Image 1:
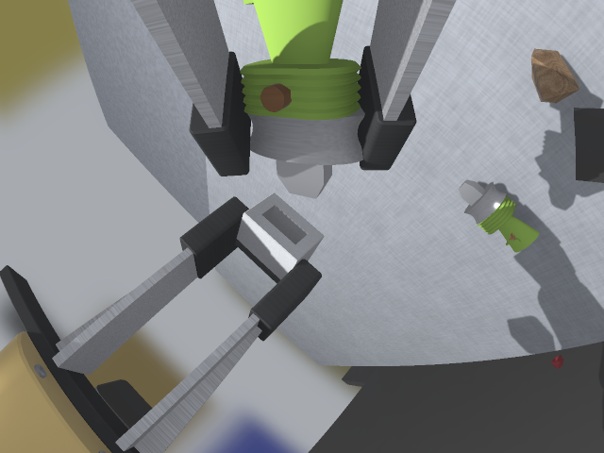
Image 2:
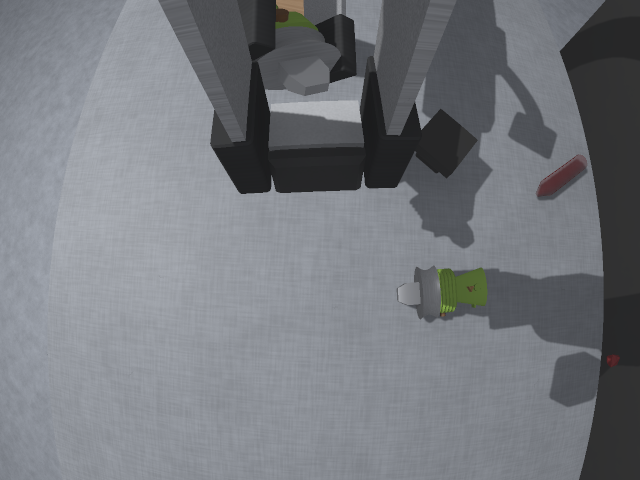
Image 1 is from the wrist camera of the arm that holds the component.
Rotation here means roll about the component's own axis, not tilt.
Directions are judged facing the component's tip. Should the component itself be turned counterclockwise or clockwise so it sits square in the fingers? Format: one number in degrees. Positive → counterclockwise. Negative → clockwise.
-27
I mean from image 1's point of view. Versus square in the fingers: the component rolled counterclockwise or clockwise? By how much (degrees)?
27 degrees clockwise
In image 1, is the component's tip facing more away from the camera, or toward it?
Away
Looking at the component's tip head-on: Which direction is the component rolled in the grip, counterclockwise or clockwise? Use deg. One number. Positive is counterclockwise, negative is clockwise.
+27
